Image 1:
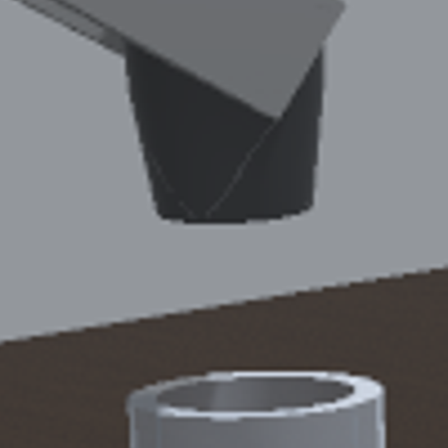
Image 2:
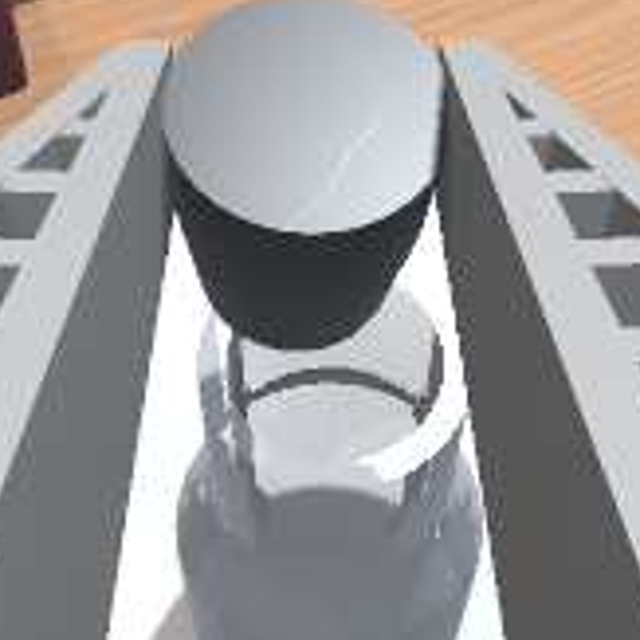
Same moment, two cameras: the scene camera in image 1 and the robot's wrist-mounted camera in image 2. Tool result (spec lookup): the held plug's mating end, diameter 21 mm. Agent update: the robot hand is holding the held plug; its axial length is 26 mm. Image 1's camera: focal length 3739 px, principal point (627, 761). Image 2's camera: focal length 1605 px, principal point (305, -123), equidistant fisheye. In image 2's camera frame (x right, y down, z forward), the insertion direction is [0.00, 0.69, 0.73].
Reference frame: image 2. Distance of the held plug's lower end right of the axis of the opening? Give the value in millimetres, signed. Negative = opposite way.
-3.9
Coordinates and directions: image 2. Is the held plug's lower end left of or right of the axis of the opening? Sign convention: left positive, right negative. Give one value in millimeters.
3.9
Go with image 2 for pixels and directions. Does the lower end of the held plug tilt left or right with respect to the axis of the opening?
Left
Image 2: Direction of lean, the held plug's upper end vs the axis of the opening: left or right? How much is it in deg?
3 degrees right
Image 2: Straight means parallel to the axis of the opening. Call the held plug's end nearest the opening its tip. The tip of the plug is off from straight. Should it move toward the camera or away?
toward
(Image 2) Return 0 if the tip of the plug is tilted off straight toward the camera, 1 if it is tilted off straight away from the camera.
1
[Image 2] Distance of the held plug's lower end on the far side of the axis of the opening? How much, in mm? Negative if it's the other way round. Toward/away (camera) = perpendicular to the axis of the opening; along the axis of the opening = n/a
-0.1
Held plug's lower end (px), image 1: (234, 208)
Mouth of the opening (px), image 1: (255, 393)
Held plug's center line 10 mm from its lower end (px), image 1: (228, 117)
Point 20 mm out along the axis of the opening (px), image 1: (246, 210)
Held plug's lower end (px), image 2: (294, 266)
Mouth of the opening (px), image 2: (335, 362)
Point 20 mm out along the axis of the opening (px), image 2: (338, 264)
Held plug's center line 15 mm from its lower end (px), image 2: (302, 180)
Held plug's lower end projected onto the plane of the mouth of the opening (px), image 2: (296, 362)
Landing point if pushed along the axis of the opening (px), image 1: (244, 388)
